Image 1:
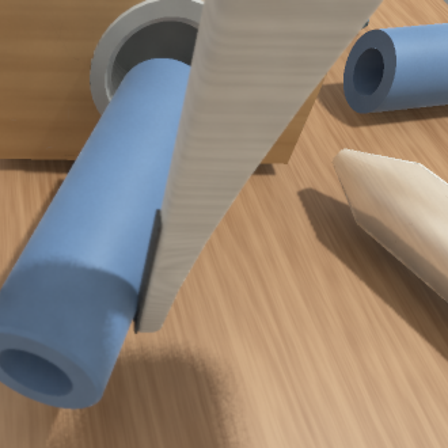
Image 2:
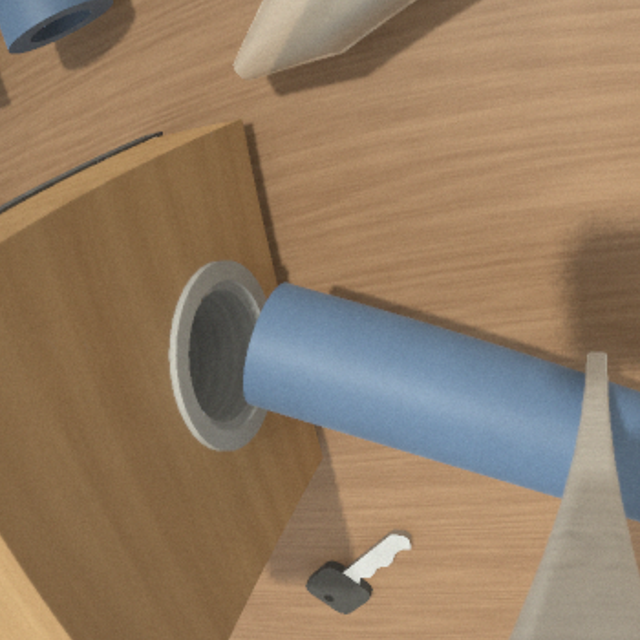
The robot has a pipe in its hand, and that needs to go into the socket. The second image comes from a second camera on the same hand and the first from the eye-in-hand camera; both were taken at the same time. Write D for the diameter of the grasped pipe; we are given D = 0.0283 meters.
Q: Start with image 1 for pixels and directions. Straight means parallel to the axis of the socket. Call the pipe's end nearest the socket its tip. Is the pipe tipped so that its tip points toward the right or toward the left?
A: Its tip points toward the right.

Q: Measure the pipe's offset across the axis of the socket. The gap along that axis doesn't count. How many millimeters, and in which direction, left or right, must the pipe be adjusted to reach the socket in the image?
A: 1 mm, right

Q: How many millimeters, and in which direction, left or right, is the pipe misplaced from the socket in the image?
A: 1 mm, left

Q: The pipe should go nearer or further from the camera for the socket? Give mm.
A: Nearer, 4 mm.
